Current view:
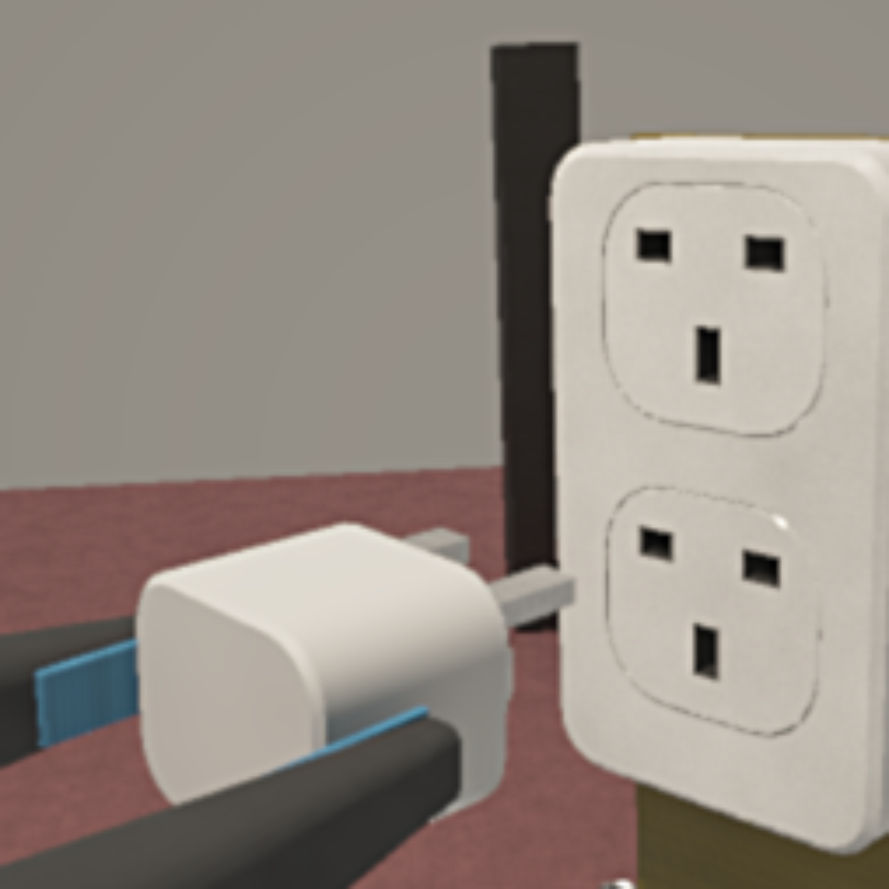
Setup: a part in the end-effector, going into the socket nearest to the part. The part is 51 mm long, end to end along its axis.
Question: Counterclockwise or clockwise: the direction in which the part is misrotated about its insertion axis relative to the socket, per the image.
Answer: clockwise
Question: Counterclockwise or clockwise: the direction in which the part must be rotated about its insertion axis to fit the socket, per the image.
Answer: counterclockwise
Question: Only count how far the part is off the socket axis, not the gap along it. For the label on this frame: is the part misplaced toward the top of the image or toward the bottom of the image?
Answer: Top
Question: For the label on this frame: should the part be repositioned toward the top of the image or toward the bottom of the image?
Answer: Bottom
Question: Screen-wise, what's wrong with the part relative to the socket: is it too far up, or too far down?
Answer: It's too far up on the screen.
